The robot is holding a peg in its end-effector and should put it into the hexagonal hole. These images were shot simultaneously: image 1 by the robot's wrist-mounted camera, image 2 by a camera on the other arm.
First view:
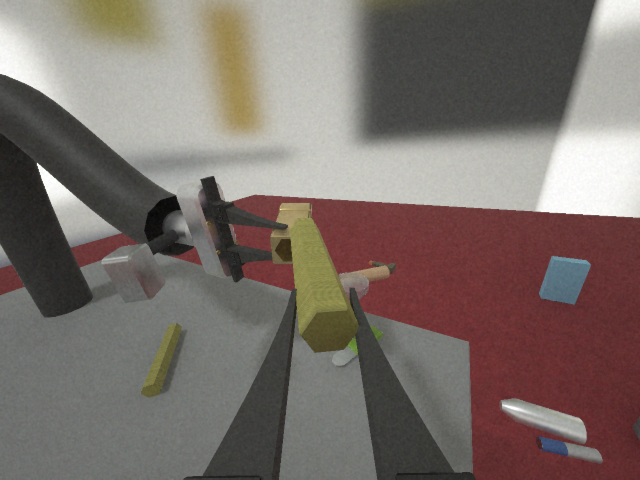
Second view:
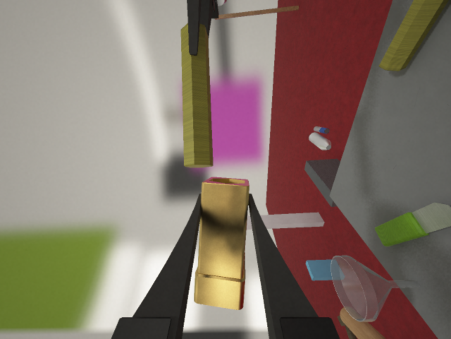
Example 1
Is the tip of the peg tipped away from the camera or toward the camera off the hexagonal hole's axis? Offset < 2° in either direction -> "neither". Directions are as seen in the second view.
toward

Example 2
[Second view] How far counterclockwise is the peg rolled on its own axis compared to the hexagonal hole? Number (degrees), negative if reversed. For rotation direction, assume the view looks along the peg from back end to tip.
-2

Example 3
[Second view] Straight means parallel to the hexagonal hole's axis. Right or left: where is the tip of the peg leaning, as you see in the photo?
right

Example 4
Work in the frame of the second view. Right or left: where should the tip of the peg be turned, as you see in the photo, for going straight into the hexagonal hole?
left

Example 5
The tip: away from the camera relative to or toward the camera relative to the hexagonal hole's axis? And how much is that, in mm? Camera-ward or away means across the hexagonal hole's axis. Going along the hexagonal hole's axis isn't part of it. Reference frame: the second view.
away, 18.4 mm

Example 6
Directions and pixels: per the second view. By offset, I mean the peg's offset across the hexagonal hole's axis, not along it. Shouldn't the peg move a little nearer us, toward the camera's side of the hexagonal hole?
Yes
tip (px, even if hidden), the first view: (304, 229)
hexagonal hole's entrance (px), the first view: (289, 250)
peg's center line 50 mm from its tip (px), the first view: (311, 256)
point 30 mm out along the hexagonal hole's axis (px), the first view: (285, 270)
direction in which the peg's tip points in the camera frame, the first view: [-0.15, -0.38, 0.91]
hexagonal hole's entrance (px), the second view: (227, 180)
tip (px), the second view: (199, 166)
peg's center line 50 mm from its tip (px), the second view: (197, 105)
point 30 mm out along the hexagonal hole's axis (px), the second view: (230, 137)
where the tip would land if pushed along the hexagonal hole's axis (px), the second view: (198, 176)
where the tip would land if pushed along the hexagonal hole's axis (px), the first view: (304, 225)
